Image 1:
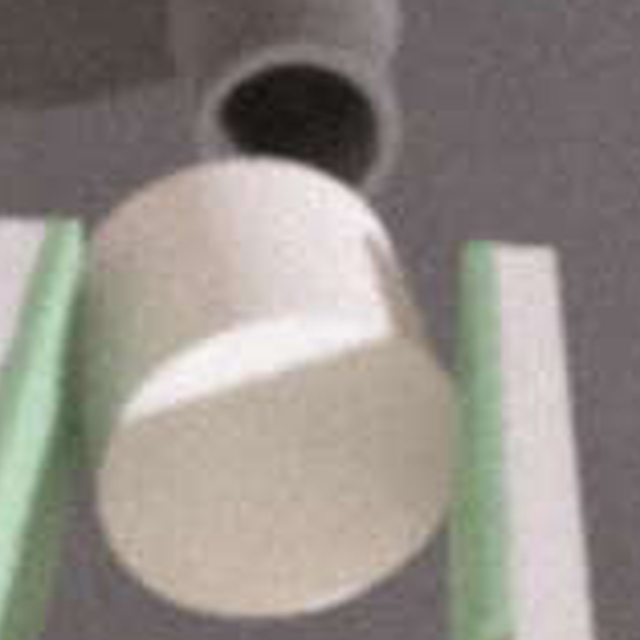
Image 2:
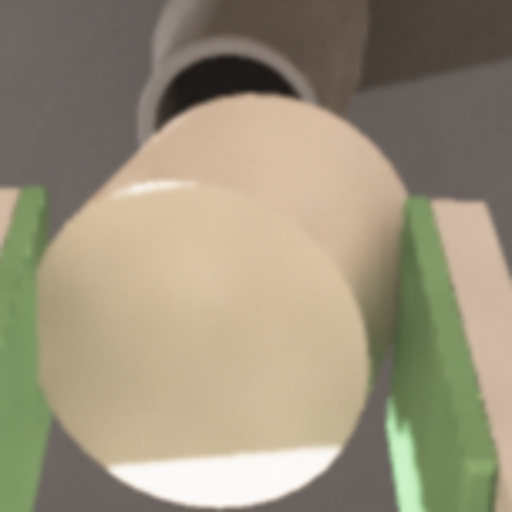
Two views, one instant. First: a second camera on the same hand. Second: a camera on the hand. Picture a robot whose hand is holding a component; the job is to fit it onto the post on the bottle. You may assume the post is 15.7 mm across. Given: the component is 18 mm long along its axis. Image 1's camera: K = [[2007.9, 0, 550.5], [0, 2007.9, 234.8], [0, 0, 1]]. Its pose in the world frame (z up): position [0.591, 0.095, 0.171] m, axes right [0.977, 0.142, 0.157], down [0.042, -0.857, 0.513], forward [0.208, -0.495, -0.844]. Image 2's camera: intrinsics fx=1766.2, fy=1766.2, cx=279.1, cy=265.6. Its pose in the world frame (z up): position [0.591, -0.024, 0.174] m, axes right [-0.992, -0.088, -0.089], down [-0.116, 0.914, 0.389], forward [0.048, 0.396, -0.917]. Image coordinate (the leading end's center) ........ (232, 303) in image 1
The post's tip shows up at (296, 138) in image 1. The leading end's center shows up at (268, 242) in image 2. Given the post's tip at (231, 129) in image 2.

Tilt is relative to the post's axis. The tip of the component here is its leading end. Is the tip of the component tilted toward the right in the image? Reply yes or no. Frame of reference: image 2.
yes
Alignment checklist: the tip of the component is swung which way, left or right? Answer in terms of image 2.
right
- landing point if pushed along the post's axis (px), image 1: (225, 135)
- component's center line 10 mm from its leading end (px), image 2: (230, 296)
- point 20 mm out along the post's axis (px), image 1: (310, 279)
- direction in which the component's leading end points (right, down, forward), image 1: [-0.30, -0.51, 0.80]
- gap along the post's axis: 23.2 mm
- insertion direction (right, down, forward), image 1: [-0.16, -0.51, 0.84]
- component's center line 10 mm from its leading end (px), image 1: (261, 390)
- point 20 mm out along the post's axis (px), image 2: (199, 217)
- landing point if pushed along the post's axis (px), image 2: (295, 135)
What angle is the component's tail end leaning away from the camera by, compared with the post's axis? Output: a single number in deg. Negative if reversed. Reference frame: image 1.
+1
